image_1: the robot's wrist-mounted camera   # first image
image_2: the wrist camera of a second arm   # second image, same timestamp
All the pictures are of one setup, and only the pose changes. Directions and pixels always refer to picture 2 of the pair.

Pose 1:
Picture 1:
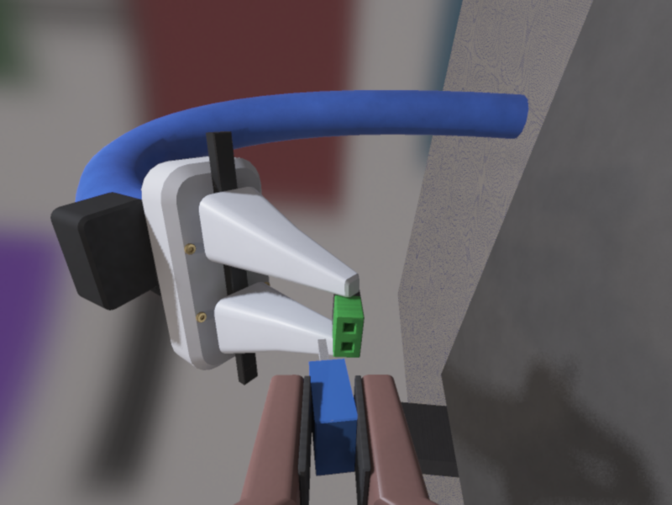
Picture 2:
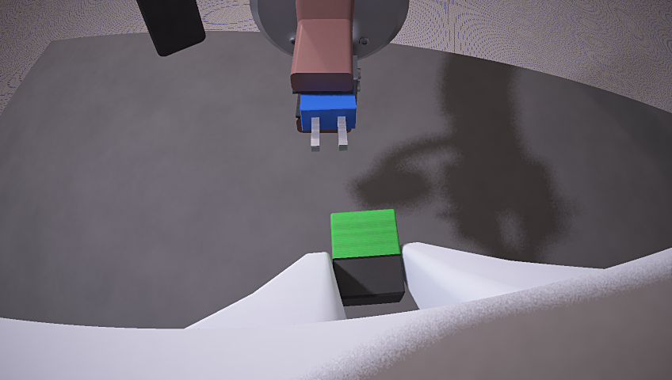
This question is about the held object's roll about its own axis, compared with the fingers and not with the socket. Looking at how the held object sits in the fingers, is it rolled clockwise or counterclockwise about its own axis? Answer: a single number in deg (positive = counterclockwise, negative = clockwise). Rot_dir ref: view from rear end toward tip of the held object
0
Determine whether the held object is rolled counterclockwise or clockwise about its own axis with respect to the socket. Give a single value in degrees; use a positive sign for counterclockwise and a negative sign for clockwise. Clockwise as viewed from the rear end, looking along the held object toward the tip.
3
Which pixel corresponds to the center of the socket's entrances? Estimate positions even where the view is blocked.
[362, 218]
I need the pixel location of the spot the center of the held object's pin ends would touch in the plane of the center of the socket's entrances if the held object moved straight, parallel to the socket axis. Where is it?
[332, 204]
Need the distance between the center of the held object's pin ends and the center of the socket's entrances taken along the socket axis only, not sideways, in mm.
18.3 mm

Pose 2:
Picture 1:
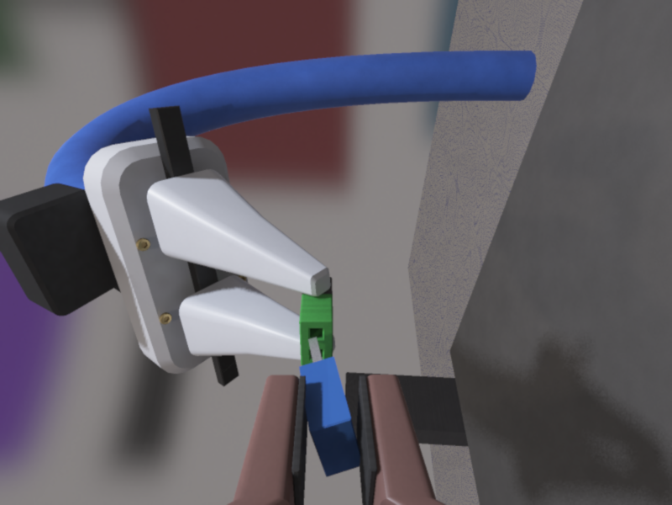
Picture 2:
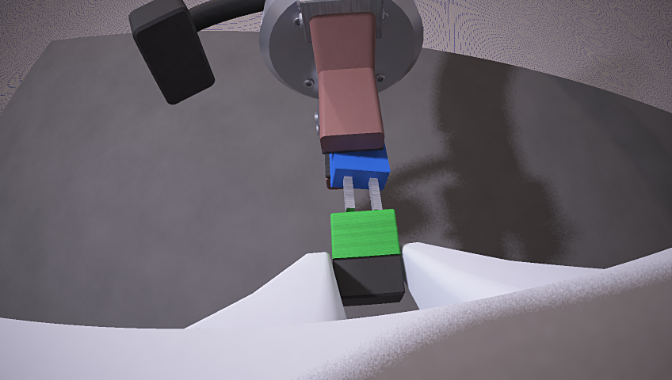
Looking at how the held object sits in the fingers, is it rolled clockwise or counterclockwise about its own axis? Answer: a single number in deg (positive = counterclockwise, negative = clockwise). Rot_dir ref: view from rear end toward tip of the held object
12
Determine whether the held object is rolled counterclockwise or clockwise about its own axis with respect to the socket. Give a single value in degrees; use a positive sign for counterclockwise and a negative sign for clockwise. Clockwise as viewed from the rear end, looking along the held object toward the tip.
12
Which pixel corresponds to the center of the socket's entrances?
[362, 218]
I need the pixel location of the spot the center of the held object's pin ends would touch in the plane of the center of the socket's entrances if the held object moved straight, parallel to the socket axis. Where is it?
[364, 218]
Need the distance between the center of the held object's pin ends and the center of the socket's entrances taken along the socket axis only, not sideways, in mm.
2.2 mm

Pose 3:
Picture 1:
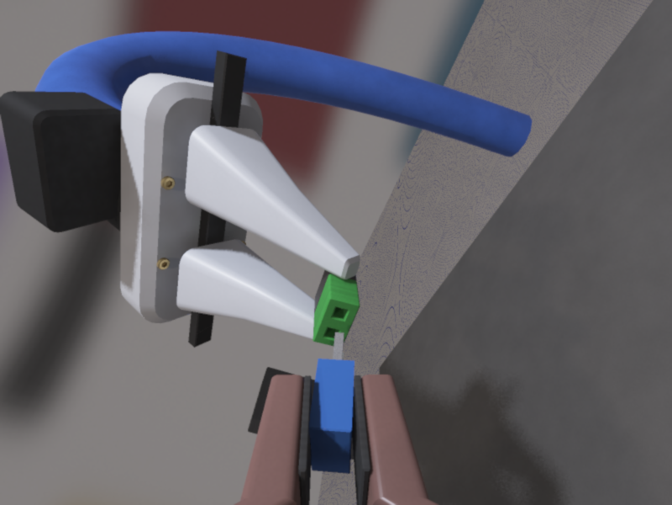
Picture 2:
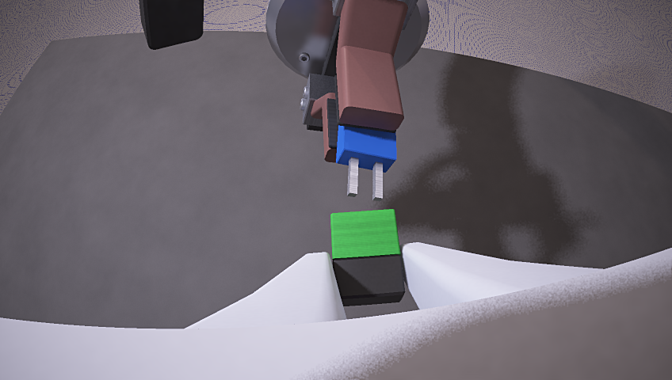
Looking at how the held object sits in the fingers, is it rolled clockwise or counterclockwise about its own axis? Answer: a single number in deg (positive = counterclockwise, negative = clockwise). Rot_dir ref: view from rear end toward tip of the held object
1
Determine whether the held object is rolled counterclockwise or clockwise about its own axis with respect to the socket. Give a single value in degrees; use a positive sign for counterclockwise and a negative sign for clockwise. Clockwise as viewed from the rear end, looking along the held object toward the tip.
18
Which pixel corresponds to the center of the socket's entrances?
[362, 218]
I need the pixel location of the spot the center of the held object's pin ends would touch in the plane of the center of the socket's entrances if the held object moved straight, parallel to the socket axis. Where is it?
[367, 220]
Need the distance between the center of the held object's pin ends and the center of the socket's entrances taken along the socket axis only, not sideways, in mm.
7.5 mm
